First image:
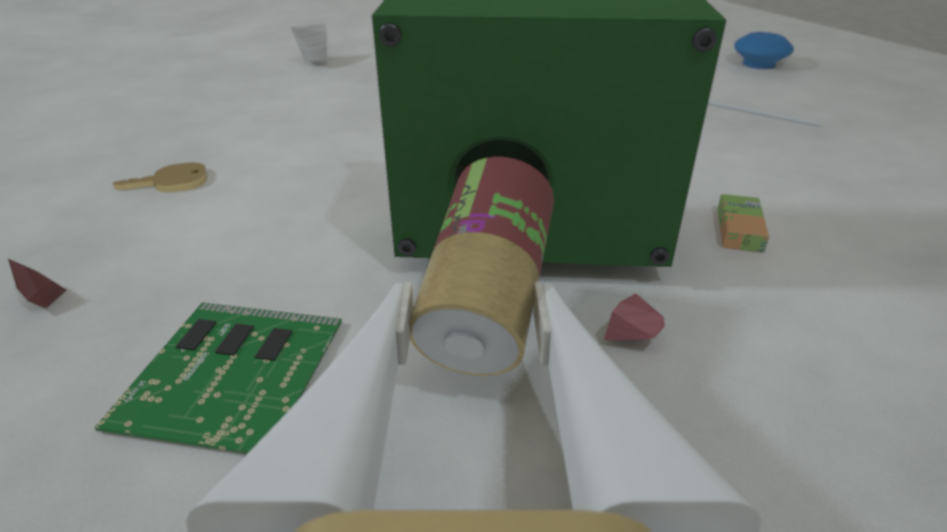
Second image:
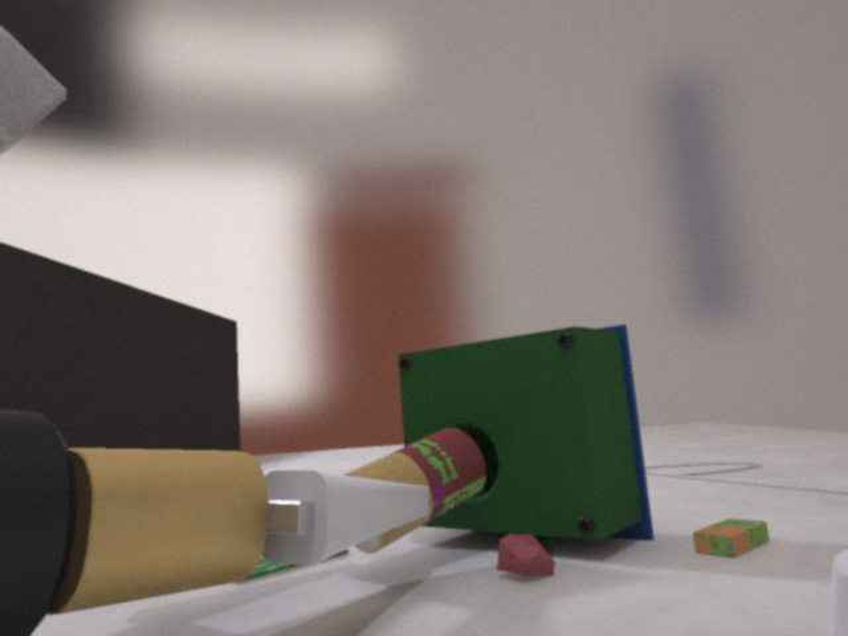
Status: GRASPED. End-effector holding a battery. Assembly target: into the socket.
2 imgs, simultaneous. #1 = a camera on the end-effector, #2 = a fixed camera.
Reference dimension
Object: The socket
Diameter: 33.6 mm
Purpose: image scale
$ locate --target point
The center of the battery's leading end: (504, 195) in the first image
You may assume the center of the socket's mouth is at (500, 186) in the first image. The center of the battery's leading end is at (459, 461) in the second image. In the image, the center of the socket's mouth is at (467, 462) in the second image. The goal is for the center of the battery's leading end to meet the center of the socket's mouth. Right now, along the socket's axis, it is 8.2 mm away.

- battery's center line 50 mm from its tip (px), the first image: (473, 311)
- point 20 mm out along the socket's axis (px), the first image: (498, 216)
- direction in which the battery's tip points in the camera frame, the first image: [0.21, -0.74, 0.64]
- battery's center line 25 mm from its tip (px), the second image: (421, 481)
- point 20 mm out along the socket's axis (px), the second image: (441, 467)
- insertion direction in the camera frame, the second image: [0.64, 0.08, 0.76]
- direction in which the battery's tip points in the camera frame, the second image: [0.71, -0.18, 0.68]
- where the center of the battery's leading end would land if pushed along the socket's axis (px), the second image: (469, 459)
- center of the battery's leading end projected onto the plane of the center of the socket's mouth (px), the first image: (505, 184)

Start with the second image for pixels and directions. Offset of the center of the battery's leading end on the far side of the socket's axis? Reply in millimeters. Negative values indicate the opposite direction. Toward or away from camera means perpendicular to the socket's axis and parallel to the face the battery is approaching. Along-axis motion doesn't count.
-1.8

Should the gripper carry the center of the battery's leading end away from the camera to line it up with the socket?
yes

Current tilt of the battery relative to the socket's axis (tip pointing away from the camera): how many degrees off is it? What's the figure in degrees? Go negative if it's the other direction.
-10

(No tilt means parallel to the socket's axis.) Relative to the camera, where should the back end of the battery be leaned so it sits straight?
Toward the camera

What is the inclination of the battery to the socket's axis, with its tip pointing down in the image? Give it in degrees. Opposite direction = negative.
-12

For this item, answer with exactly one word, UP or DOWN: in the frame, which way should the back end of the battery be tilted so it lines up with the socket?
UP

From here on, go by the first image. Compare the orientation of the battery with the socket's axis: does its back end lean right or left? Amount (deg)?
left, 8°

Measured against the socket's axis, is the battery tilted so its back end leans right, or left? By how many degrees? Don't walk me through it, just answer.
left, 8°

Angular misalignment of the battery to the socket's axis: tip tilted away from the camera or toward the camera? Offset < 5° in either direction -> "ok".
toward
